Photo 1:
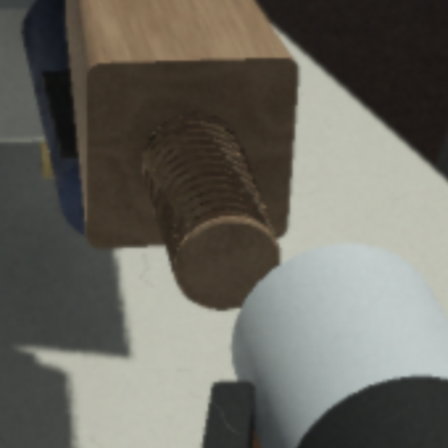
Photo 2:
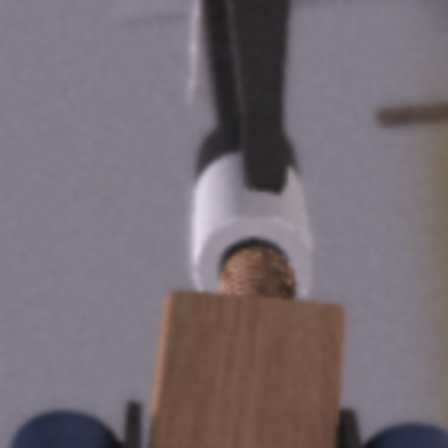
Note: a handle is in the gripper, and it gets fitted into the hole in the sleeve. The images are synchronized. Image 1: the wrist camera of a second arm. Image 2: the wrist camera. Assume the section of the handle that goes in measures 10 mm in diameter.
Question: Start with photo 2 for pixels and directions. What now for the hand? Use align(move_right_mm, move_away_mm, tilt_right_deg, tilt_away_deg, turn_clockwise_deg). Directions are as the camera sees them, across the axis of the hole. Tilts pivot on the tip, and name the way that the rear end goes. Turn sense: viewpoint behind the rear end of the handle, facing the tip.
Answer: align(-0.7, 6.5, 5, 1, 0)

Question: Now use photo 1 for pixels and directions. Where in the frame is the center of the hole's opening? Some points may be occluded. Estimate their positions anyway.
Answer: [335, 337]

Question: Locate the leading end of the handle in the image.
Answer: [228, 266]

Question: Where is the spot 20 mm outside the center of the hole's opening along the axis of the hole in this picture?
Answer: [285, 231]

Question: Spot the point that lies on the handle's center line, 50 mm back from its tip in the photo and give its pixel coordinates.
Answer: [149, 27]

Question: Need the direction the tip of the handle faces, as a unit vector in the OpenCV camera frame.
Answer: [0.22, 0.55, -0.81]

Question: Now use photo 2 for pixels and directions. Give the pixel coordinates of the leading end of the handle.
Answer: [259, 279]

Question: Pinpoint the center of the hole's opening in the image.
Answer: [253, 269]

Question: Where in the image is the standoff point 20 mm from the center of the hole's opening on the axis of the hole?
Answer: [259, 350]

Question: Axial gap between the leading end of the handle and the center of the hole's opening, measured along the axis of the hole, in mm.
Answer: 13.4 mm

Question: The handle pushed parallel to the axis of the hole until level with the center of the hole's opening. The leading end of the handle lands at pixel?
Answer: [255, 229]

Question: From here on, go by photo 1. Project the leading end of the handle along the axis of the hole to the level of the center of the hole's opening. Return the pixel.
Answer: [257, 340]
